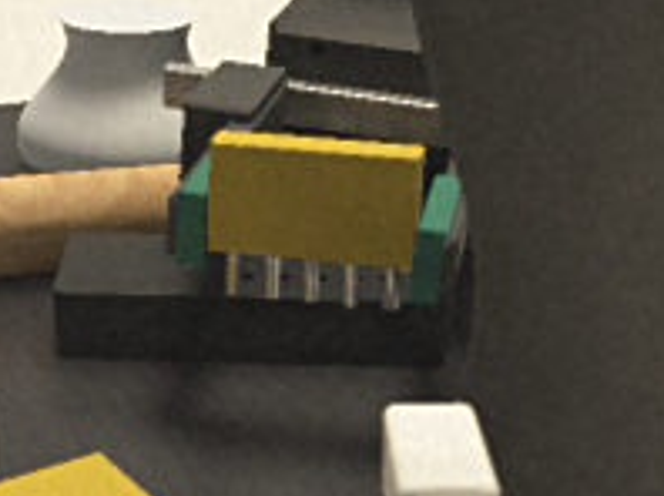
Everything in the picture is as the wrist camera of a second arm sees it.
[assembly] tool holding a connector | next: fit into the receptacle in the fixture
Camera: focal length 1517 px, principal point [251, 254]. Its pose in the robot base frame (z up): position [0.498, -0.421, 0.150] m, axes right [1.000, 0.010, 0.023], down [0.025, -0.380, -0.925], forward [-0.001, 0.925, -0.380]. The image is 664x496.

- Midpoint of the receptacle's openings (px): [317, 277]
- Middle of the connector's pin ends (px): [310, 299]
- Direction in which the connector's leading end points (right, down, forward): [-0.02, 0.95, 0.32]
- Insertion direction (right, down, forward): [-0.02, 0.92, 0.38]
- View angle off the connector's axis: 69.5°
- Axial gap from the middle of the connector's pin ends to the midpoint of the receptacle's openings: 9.5 mm
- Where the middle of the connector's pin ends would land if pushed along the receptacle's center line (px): [308, 342]

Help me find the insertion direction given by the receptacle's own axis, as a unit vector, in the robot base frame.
[0.00, 0.00, -1.00]

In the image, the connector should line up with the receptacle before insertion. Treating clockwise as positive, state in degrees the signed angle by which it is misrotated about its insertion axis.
+11.8°

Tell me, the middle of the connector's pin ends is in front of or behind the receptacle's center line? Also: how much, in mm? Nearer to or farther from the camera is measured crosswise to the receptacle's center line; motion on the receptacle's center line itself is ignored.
In front, 34.0 mm

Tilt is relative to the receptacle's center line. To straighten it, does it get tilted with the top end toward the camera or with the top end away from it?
Top toward

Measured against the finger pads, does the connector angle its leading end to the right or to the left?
Right

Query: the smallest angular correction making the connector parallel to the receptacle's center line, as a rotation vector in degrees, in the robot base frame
[3, 0, 0]

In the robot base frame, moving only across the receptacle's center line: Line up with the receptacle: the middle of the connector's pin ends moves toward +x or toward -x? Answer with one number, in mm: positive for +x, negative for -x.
2.7

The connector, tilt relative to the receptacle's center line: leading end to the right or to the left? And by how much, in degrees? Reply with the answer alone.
Right, 0.1°

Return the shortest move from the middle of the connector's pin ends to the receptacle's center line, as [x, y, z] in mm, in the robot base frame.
[2.7, 33.9, 0.0]

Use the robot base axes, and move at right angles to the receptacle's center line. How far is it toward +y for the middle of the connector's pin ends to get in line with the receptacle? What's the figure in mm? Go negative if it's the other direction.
33.9

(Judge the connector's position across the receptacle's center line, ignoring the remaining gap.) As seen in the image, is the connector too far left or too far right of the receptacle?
Too far left

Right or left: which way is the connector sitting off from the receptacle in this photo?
left
